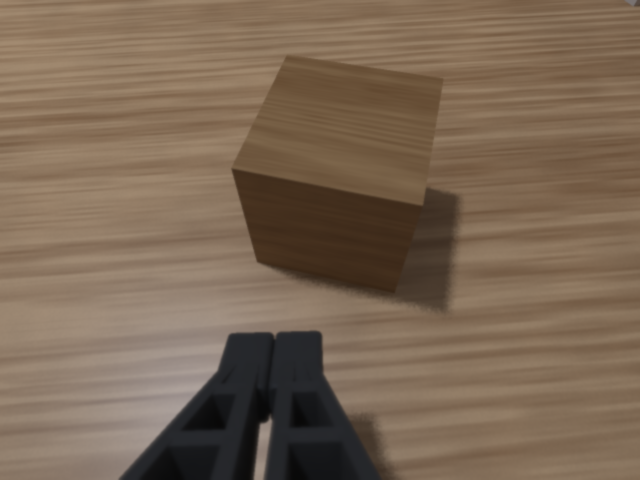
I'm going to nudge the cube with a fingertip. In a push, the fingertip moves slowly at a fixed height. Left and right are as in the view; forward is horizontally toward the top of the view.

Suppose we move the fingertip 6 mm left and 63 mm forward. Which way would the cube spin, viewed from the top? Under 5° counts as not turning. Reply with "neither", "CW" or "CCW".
CW

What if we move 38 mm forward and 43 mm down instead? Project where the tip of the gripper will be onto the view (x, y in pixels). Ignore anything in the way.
[293, 283]

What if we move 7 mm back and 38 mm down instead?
[287, 411]

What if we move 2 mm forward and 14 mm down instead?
[281, 358]

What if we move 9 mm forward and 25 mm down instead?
[286, 345]

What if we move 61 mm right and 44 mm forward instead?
[501, 191]

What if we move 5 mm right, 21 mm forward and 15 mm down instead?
[303, 291]

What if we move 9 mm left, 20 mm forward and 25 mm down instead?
[257, 310]
